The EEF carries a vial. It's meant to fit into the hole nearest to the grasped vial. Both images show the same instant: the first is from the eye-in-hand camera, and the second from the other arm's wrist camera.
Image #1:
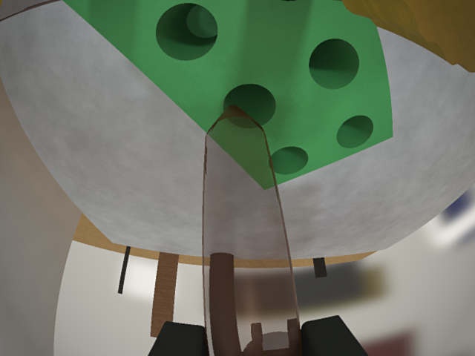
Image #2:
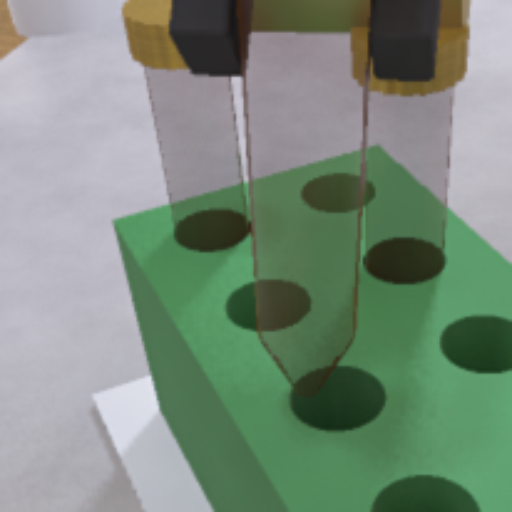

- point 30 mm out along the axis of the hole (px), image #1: x=253, y=155
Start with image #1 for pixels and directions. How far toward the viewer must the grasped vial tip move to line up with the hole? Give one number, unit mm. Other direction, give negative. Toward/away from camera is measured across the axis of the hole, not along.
-0.3
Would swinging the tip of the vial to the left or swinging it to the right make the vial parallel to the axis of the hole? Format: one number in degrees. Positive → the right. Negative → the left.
4
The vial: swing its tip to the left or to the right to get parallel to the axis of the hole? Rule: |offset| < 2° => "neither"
right
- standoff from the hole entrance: 1.9 mm
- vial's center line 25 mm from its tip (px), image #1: x=236, y=151
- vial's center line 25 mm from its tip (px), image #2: x=306, y=311
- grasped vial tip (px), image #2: x=307, y=389
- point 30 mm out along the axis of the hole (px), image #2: x=332, y=295
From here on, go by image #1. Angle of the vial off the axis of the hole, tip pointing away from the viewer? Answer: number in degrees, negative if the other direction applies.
-4
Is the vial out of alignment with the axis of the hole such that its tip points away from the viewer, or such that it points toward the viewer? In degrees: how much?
4° toward
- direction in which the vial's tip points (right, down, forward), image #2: [-0.02, 0.62, 0.78]
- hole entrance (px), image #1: x=249, y=107
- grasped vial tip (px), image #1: x=232, y=109
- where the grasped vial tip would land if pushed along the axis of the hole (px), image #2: x=307, y=395
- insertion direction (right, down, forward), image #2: [0.04, 0.68, 0.73]
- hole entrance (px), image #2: x=337, y=397
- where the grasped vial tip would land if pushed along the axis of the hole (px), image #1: x=232, y=107
